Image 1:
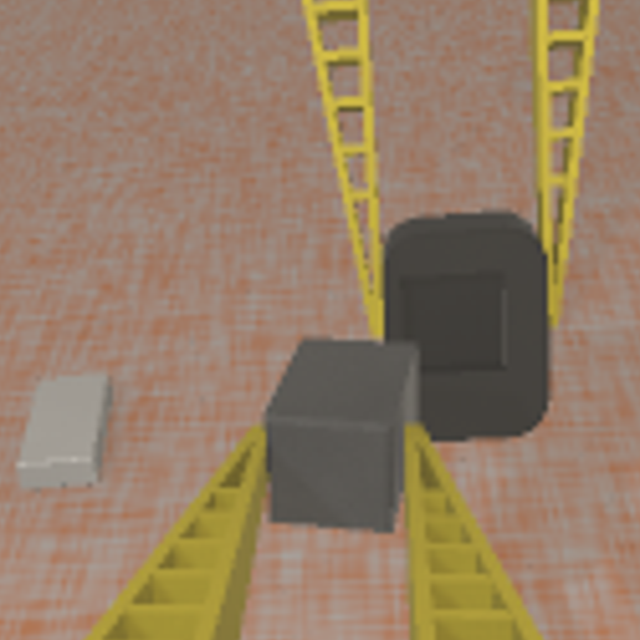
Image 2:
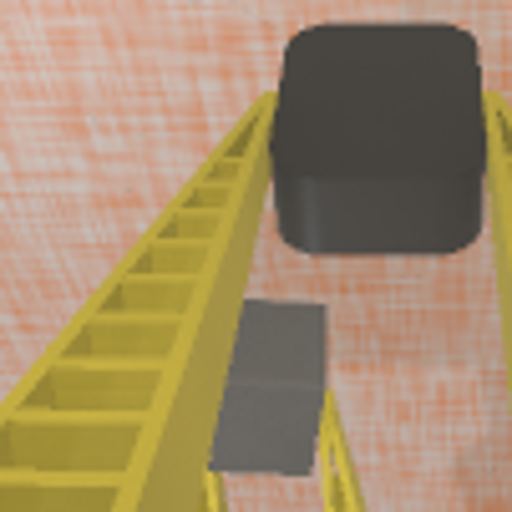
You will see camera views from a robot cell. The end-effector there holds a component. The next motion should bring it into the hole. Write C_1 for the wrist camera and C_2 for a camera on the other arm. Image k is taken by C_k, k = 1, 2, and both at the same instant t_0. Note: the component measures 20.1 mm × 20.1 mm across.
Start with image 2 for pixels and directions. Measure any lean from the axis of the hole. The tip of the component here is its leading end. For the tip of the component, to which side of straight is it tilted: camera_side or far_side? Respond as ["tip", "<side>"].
["tip", "camera_side"]

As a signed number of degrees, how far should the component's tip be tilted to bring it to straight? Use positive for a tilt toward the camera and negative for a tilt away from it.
-7.4°

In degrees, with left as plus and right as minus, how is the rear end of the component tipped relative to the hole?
+8.3°

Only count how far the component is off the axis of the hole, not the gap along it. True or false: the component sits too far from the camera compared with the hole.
True

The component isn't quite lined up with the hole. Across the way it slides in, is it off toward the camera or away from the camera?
away

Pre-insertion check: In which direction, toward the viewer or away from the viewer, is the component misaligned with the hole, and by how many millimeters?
Away from the viewer, 2 mm

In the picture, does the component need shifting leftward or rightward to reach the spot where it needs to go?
It needs shifting rightward.

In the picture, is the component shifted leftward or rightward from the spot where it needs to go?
It's shifted leftward.

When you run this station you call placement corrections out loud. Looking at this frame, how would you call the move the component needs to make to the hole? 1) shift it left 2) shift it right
2
